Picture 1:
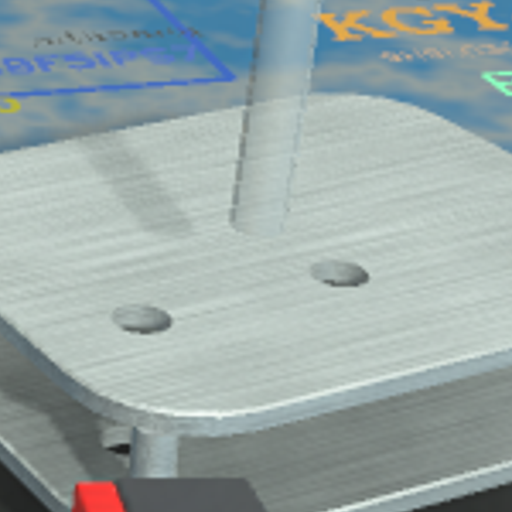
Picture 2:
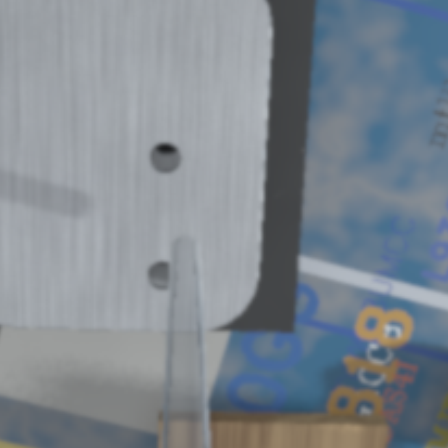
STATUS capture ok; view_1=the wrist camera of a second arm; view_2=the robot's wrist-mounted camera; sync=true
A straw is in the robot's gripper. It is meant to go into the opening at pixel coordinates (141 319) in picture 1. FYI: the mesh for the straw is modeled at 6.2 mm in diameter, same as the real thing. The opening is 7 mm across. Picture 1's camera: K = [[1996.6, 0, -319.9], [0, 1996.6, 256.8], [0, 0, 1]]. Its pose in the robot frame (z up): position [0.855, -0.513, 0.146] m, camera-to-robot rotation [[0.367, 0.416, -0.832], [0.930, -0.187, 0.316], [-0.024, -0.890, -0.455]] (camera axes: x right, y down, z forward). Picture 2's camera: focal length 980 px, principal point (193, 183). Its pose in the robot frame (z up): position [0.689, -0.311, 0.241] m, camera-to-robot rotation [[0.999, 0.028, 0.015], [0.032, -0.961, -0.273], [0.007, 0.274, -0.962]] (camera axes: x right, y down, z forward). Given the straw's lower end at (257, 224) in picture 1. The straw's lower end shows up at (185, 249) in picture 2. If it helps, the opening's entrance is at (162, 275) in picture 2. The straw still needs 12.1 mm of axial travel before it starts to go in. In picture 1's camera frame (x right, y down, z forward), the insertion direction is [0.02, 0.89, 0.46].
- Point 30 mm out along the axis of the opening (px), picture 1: (163, 76)
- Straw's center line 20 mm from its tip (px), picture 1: (282, 57)
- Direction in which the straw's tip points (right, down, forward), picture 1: [0.00, 0.89, 0.45]
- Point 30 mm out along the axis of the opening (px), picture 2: (158, 331)
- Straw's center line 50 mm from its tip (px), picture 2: (185, 344)
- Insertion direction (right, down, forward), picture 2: [-0.01, -0.27, 0.96]
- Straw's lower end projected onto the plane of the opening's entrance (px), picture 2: (185, 231)
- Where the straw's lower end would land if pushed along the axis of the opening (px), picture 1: (246, 319)
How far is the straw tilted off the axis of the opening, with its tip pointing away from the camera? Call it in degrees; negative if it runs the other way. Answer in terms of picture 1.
-1
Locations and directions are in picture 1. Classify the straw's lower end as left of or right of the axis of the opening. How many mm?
Right, 11.6 mm
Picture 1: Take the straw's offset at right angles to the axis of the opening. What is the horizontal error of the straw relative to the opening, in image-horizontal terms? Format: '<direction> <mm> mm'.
right 11.6 mm
